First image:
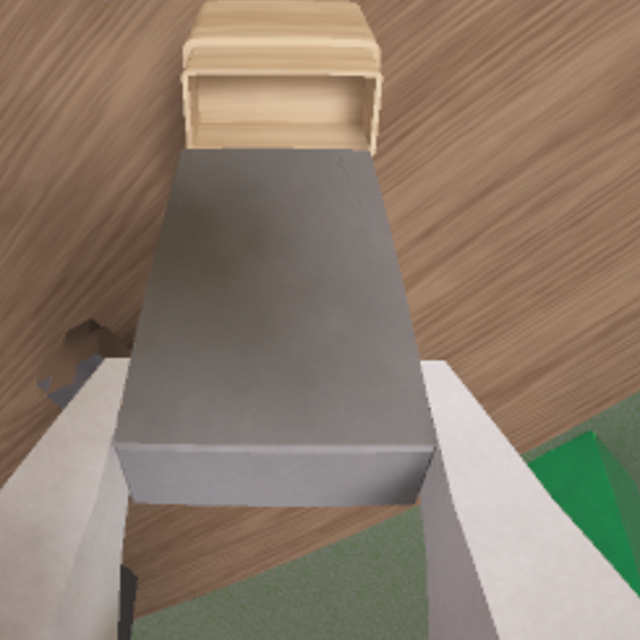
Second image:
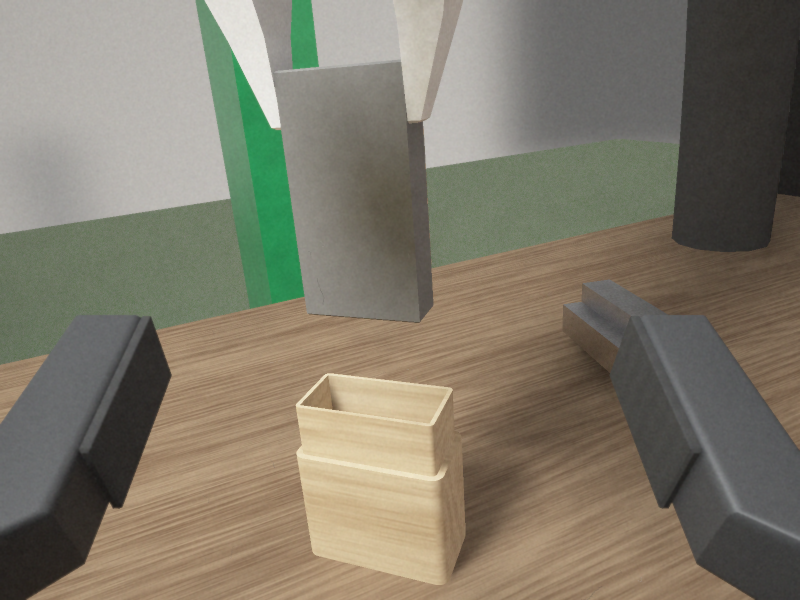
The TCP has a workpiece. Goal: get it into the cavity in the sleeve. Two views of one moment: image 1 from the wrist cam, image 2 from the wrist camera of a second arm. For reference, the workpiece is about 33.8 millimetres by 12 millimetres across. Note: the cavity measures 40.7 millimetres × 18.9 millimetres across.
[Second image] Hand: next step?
It's lined up and straight, so slide it straight in.
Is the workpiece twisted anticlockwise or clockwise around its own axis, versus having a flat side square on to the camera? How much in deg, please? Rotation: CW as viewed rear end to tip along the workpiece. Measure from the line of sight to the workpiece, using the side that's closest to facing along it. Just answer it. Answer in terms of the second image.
25° clockwise
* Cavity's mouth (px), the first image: (281, 113)
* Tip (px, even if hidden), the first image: (275, 175)
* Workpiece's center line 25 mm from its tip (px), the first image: (275, 257)
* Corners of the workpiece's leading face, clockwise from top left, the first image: (185, 150), (366, 151), (361, 201), (189, 200)
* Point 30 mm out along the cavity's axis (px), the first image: (283, 180)
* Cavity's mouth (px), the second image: (374, 397)
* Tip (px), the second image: (370, 311)
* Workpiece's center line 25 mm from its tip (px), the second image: (361, 224)
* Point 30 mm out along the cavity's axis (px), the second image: (364, 304)
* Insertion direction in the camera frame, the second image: [0.08, 0.93, 0.36]
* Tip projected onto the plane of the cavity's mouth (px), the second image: (378, 397)
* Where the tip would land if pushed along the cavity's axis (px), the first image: (275, 113)
